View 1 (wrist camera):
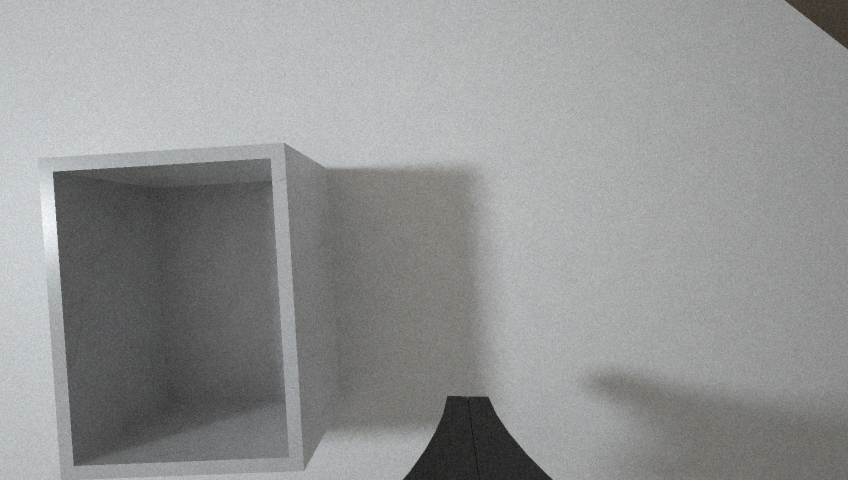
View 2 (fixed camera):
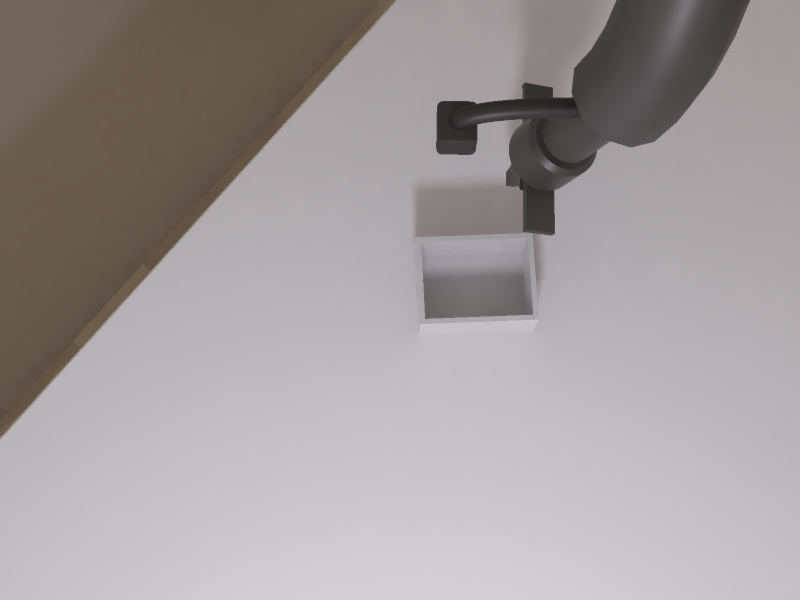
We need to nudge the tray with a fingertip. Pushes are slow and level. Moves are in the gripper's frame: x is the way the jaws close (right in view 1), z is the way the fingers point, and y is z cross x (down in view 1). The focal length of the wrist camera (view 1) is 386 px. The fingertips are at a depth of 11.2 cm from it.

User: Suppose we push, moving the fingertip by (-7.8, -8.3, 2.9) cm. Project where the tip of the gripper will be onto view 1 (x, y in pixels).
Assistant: (200, 100)

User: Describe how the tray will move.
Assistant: It slides, and turns counterclockwise by about 25° (seen from above).
